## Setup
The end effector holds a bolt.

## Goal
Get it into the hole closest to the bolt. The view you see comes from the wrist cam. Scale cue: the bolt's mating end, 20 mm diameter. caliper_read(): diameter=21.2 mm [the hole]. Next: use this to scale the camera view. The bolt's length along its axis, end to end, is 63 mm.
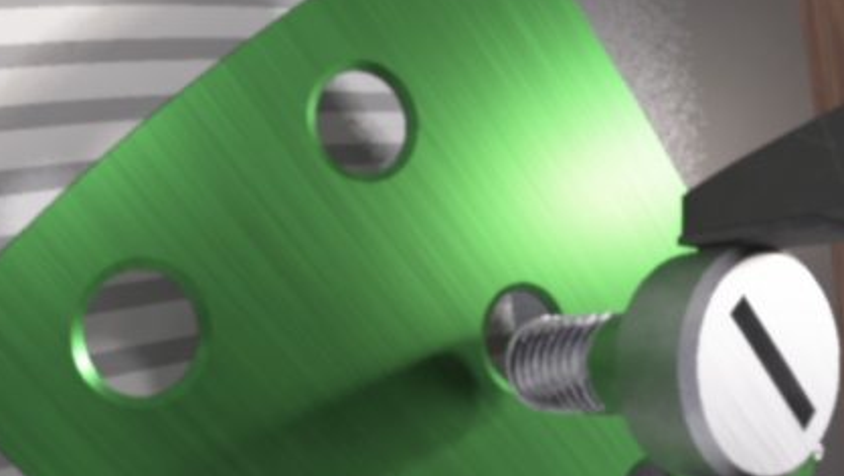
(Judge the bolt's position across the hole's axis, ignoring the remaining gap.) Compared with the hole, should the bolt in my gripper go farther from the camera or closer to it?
It should go farther from the camera.

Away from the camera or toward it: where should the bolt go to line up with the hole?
Away from it

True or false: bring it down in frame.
False

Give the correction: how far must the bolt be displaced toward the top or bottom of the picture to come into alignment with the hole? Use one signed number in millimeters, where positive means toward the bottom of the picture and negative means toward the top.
-5.5 mm

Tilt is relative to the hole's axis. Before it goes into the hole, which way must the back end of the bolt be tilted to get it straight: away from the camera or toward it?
The back end must be tilted 6° away from the camera.

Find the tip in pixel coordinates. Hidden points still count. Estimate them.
(542, 363)

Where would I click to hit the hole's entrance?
(525, 338)

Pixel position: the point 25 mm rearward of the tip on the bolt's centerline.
(618, 364)

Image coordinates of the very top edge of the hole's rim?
(525, 290)

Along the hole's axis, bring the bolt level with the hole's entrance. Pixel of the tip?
(514, 363)
